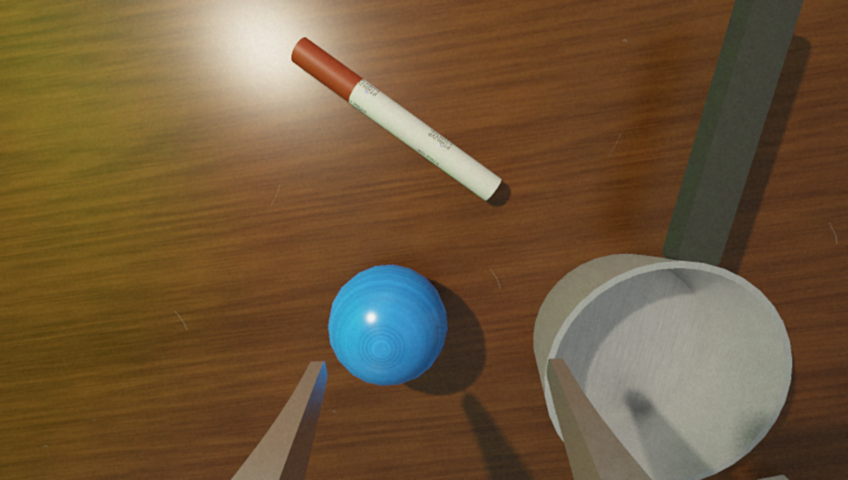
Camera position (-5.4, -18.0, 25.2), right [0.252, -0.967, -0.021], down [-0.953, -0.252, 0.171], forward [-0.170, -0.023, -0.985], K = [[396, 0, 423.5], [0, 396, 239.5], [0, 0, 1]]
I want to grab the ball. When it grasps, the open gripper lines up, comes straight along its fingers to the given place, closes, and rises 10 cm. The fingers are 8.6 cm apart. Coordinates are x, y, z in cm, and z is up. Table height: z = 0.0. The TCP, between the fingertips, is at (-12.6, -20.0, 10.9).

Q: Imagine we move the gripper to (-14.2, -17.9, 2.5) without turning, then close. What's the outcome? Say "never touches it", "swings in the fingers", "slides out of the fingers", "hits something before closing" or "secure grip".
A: secure grip

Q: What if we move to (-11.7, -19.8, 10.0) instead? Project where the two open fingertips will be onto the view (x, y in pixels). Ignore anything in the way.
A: (331, 335) and (542, 333)

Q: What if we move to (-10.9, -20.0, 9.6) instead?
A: (342, 315) and (551, 312)

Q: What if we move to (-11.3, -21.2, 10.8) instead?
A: (361, 345) and (585, 342)

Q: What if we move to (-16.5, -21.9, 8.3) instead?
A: (360, 425) and (542, 423)
